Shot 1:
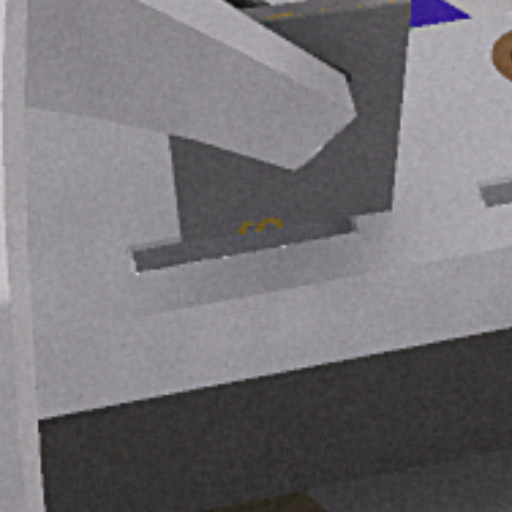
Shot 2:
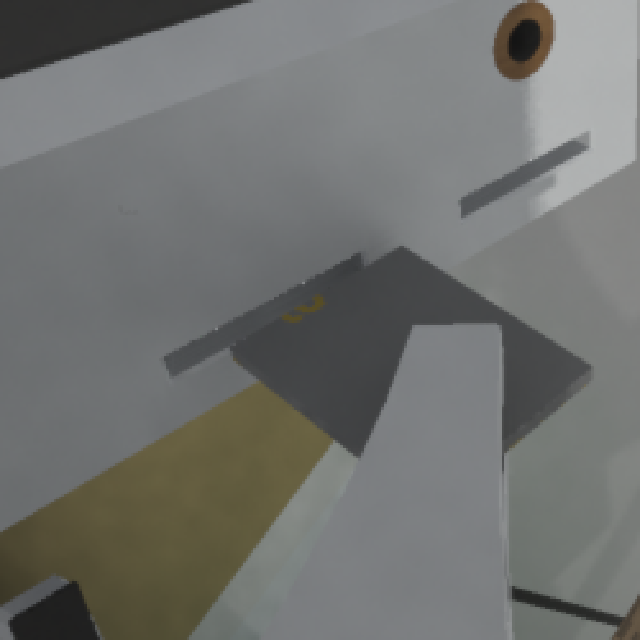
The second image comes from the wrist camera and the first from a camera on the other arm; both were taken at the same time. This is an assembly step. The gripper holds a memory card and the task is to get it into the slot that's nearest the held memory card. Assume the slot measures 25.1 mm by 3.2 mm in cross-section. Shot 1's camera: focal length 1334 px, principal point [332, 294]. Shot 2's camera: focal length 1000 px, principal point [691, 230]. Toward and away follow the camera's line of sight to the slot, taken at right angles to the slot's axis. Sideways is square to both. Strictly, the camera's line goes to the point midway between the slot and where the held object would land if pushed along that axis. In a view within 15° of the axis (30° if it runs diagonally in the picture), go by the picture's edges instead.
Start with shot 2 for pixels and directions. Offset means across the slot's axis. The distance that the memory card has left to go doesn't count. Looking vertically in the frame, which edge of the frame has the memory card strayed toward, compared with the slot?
The top edge
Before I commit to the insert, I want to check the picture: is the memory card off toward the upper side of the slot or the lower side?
It's off toward the upper side in the picture.
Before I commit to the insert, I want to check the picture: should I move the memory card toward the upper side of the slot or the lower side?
Move it toward the lower side in the picture.
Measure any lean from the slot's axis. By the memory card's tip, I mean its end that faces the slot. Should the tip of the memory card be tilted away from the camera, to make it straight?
Yes
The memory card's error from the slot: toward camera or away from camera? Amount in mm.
Away from camera, 2.4 mm.
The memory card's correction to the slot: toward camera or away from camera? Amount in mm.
Toward camera, 2.4 mm.
